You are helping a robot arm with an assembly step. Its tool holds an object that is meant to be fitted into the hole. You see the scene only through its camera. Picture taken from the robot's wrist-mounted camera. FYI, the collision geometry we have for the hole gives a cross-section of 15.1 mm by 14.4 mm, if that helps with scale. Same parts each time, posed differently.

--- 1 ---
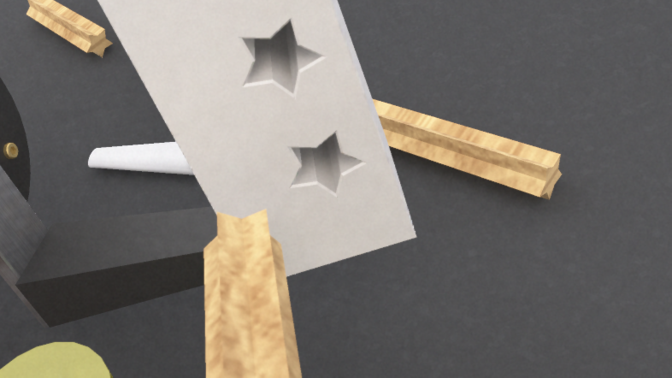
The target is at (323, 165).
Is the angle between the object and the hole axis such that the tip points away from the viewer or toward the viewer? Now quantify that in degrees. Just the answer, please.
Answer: 1 deg away
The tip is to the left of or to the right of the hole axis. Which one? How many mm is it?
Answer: 17 mm left
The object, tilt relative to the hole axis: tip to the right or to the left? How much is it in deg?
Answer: 3 deg left
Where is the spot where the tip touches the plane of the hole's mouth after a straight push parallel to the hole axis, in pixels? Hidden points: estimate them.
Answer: (242, 184)
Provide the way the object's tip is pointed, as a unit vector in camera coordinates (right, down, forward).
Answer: [-0.08, -0.54, 0.84]

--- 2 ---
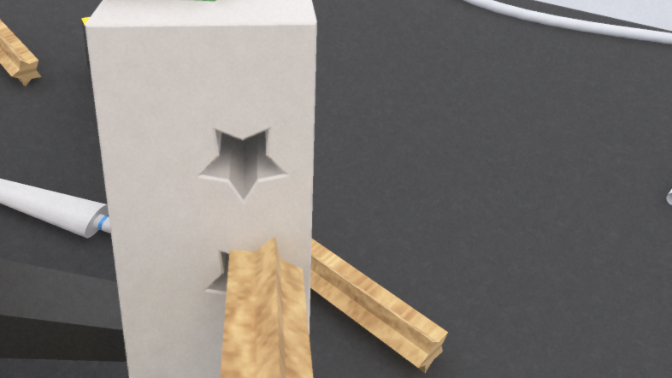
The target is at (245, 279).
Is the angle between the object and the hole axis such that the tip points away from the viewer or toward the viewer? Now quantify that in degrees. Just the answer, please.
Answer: 4 deg away
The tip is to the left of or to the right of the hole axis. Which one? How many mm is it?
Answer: 3 mm right
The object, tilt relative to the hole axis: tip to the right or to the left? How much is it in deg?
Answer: 0 deg
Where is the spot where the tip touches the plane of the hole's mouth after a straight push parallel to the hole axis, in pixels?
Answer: (262, 267)
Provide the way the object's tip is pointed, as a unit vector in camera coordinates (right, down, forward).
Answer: [0.00, -0.39, 0.92]

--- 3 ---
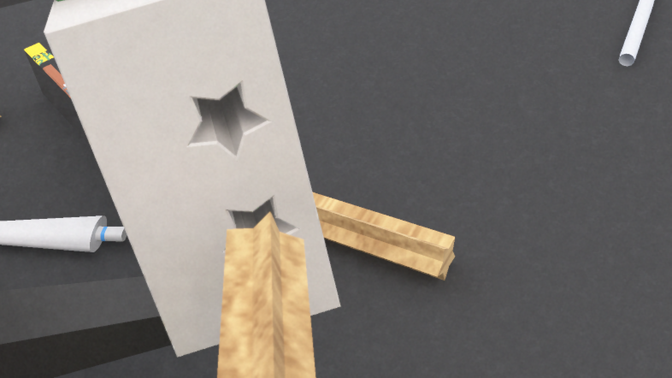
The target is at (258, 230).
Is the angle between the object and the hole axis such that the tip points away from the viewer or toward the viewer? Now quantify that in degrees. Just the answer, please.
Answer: 1 deg toward
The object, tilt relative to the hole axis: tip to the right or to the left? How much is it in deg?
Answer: 10 deg right
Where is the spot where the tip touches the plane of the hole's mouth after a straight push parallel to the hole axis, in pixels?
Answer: (254, 214)
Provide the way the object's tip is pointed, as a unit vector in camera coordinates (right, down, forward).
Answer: [0.00, -0.50, 0.86]

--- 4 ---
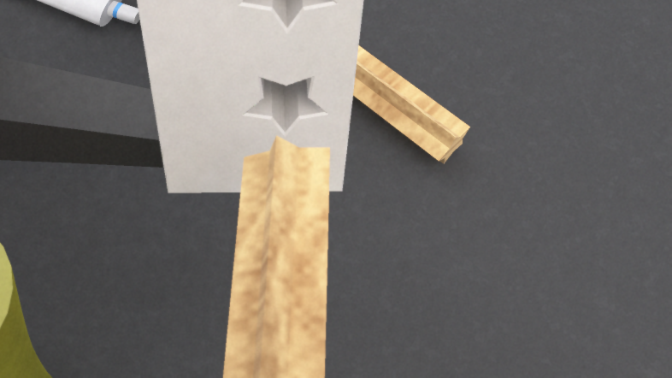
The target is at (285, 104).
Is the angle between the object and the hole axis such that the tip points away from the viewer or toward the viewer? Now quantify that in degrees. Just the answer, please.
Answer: 12 deg toward
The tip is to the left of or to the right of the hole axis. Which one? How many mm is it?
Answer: 0 mm
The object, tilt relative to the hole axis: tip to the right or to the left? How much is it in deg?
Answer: 5 deg right
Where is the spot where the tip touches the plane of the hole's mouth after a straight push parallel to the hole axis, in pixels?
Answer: (286, 78)
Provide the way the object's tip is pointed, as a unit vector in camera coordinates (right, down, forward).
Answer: [0.07, -0.85, 0.52]

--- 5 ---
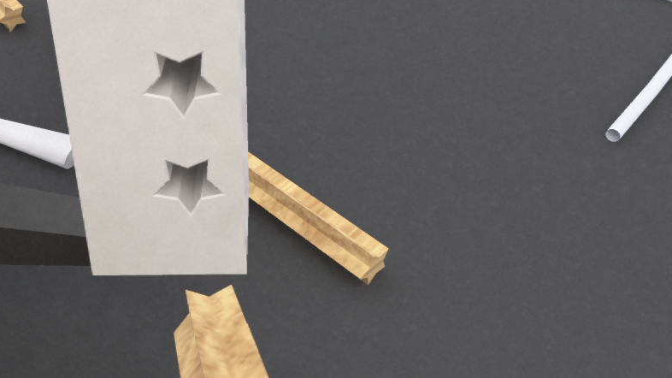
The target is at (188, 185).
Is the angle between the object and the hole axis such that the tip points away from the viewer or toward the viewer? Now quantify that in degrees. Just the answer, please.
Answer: 20 deg away
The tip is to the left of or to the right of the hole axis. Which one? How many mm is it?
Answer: 8 mm right
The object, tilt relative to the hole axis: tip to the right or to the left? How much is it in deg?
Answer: 8 deg left
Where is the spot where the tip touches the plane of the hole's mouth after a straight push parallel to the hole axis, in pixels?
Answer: (218, 221)
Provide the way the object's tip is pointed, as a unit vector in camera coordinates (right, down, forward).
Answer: [-0.18, -0.19, 0.97]

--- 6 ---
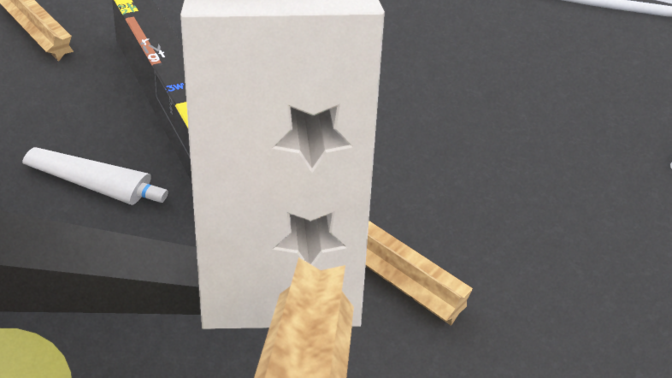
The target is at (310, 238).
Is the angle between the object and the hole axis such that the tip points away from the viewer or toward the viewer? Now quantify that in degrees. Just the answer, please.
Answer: 12 deg away
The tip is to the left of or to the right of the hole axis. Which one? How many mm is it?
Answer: 0 mm
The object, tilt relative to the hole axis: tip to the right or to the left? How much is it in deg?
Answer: 9 deg right
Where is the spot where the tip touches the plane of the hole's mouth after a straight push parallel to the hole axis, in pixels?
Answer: (310, 228)
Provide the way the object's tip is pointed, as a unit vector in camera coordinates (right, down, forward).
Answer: [0.17, -0.30, 0.94]

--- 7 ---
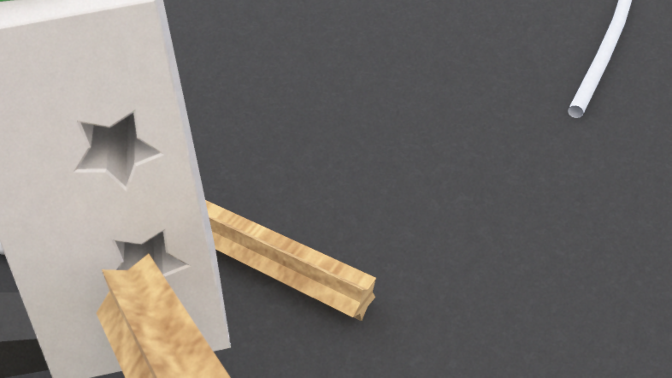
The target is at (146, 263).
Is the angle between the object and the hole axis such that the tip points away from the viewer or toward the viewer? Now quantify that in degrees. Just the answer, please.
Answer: 7 deg away
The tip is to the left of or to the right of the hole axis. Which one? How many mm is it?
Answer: 3 mm left
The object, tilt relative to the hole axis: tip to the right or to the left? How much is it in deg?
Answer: 16 deg left
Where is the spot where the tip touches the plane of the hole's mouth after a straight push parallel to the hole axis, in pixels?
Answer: (132, 266)
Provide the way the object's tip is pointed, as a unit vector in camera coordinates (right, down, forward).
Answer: [-0.43, -0.33, 0.84]

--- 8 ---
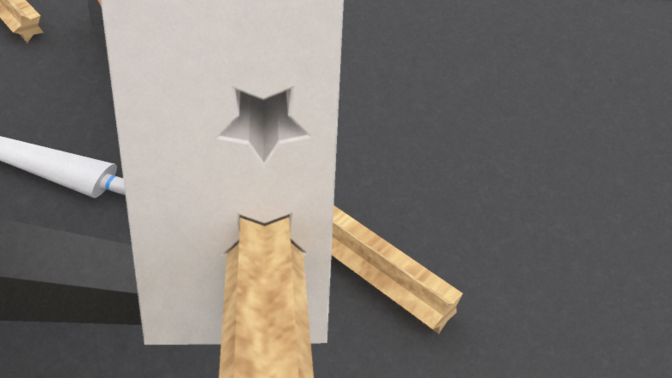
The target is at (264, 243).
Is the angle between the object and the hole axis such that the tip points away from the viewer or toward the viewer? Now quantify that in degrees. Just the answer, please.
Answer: 0 deg
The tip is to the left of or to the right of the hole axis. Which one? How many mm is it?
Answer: 0 mm
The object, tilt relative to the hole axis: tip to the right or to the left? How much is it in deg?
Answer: 0 deg
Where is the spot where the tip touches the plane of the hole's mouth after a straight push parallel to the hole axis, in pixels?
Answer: (264, 243)
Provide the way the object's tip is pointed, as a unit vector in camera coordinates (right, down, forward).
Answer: [0.00, -0.50, 0.86]
